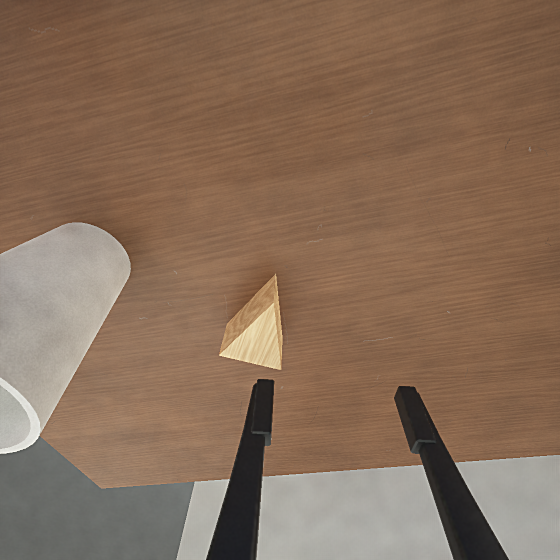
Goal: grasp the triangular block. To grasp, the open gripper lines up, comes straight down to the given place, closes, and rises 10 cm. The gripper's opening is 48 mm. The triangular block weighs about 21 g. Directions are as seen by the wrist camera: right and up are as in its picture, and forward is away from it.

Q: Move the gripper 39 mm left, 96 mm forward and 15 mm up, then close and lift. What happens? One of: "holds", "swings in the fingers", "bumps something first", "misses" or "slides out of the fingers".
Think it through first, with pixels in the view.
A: Open fingertips: (221, 317) and (289, 320)
Their height above the table: 5 mm
Way in: clear.
The fingers overlap it by 26 mm from their tips.
Width at the pads: 34 mm
Once gripped, the pads press on it about 20° from head-on.
Weight: about 21 g
Center of mass: (259, 328), 3 mm horizontally from the middle of where it's gripped
The pads can hold that.
Answer: holds

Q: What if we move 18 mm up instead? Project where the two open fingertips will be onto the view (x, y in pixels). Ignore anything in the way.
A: (274, 339) and (395, 345)

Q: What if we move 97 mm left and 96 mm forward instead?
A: (138, 339) and (206, 342)

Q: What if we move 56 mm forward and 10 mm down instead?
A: (276, 370) and (359, 374)

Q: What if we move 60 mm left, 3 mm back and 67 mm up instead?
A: (119, 215) and (243, 221)

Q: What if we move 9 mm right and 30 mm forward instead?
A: (293, 365) and (390, 369)

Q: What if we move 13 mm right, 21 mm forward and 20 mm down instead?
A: (303, 412) and (406, 417)

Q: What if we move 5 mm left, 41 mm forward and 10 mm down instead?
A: (266, 377) and (357, 381)

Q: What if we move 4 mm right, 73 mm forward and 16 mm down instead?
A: (282, 370) and (358, 374)
